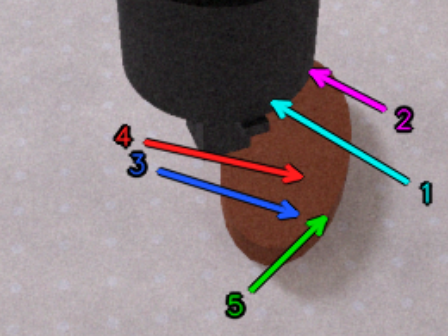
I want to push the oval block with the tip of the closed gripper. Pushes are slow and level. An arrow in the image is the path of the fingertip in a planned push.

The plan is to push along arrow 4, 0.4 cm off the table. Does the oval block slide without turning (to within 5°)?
No
